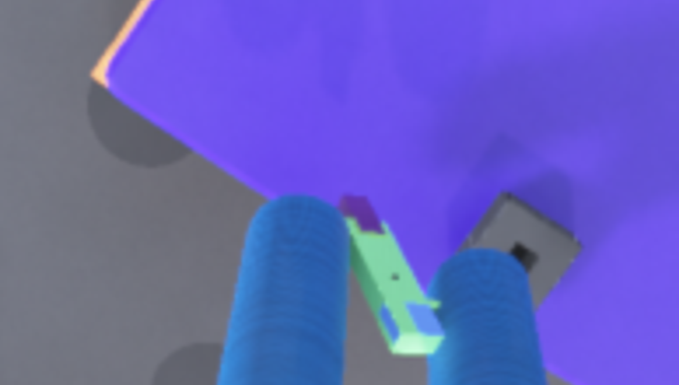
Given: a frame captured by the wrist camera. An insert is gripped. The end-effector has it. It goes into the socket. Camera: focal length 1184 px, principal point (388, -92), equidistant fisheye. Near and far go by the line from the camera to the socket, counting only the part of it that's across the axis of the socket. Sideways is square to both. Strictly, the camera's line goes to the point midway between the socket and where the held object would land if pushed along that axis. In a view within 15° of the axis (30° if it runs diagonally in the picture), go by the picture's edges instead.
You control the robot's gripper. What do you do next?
Tilt the insert's tail end 3.8 deg to the left and 25.1 deg nearer to the camera, pivoting on its leading end. Roll it 18.1 deg clockwise, as seen from its tail end. Shift the insert 17.0 mm to the right and 18.1 mm further from the camera. Then slide it straight in.
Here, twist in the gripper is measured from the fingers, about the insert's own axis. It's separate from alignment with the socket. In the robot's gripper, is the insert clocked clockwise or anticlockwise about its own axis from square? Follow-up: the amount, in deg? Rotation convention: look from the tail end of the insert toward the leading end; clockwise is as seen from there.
Can't tell exactly from this view: probably between 15.0 deg clockwise and 20.0 deg anticlockwise. I'd look again from closer, or from another side.
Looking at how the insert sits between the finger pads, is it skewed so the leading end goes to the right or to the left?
left
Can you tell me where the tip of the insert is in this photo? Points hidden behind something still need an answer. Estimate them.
(349, 205)
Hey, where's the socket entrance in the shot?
(520, 261)
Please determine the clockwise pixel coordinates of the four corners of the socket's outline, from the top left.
(517, 241), (540, 256), (523, 280), (499, 266)
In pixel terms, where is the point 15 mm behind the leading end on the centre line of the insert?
(388, 283)
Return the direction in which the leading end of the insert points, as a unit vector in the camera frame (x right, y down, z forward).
[-0.32, -0.40, 0.86]
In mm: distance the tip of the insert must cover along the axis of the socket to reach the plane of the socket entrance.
3.5 mm
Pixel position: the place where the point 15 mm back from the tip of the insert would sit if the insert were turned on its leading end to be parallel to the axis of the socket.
(359, 244)
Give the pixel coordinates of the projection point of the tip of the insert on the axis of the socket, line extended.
(525, 270)
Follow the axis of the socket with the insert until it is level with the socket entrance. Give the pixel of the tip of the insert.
(347, 197)
